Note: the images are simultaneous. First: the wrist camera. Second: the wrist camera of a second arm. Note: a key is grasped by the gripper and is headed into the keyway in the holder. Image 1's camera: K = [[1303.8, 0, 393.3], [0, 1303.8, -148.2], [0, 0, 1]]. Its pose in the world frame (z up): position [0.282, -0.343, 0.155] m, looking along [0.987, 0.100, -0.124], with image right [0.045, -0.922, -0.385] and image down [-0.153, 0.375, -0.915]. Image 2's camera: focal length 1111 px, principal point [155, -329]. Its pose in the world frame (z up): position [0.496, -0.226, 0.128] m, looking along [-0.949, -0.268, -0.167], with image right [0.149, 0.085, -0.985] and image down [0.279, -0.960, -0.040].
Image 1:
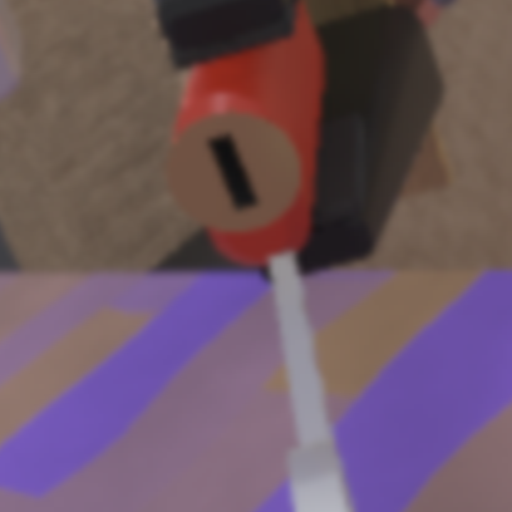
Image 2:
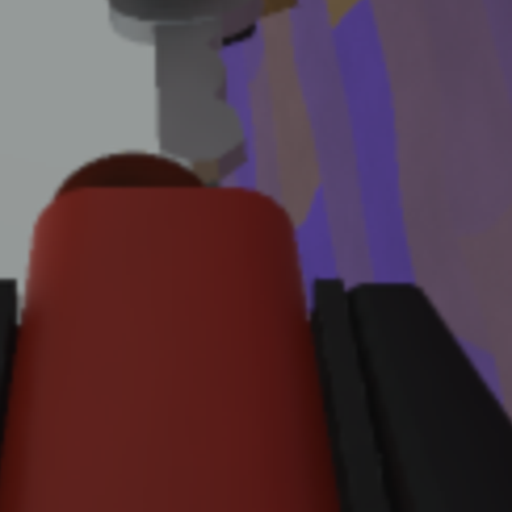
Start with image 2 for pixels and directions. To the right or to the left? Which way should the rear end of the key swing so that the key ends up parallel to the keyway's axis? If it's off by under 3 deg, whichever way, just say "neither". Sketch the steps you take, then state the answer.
Leading end at [205, 171]
30 mm back along its center line: [190, 42]
If it were straight, that would be at [194, 3]
The difference has a component of 5.1 px to the left
At about 7.98 px/mm, that's 5.1 / 7.98 = 0.6 mm
Its rear end leans asin(0.6 / 30) = 1° that way, so its leading end points to the right
So: neither
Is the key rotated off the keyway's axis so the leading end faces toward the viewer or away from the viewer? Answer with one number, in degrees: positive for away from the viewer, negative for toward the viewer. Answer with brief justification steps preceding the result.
Leading end at [205, 171]
30 mm back along its center line: [190, 42]
If it were straight, that would be at [194, 3]
The difference has a component of 37.0 px away from the viewer
At about 6.94 px/mm, that's 37.0 / 6.94 = 5.3 mm
Its rear end leans asin(5.3 / 30) = 10° that way, so its leading end points toward the viewer
So: -10
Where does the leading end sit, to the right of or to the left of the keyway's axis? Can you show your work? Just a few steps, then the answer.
Leading end at [205, 171], keyway at [133, 224]
Gap along the axis ≈ 12.2 mm
Pushed straight in, it lands at [211, 268]
Its miss has a component of 77.0 px to the right
Scale that way ≈ 11.41 px/mm
Offset = 77.0 / 11.41 = 6.7 mm
So: Right
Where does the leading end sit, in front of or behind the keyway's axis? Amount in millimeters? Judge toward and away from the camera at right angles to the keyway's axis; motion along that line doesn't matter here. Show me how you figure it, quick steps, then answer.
Image 2: leading end at [205, 171], keyway at [133, 224]
Image 1: leading end at [287, 278], keyway at [233, 172]
Let g be the gap along the axis, d the offset away from image 2's camera, and s the offset to the right in image 2
s ≈ 6.8 mm
In image 2 it looks 4.8 mm out along the axis: 0.67 g - 0.74 d + 0.03 s = 4.8
In image 1 it looks 7.6 mm across the axis (right is positive): 0.88 d + 0.48 s = 7.6
Solving: g = 12.3 mm, d = 4.9 mm
So: 4.9 mm behind
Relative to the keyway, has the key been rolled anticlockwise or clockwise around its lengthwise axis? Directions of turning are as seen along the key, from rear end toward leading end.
Clockwise
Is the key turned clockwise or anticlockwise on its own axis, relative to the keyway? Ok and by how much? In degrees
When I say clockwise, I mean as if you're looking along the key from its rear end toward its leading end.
6 deg clockwise
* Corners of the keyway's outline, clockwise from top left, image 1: [206, 139], [230, 132], [260, 204], [235, 211]
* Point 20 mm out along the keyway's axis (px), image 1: [211, 281]
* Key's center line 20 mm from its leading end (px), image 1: [310, 398]
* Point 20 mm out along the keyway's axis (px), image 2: [137, 81]
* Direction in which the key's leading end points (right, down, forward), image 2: [0.02, 0.09, -1.00]
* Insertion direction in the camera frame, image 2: [0.00, 0.27, -0.96]
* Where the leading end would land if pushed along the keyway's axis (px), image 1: [294, 212]
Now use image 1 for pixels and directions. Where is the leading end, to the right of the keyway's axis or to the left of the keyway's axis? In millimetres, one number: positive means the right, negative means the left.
7.4
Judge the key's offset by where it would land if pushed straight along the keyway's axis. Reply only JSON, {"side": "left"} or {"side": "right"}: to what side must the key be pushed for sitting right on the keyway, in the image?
{"side": "left"}
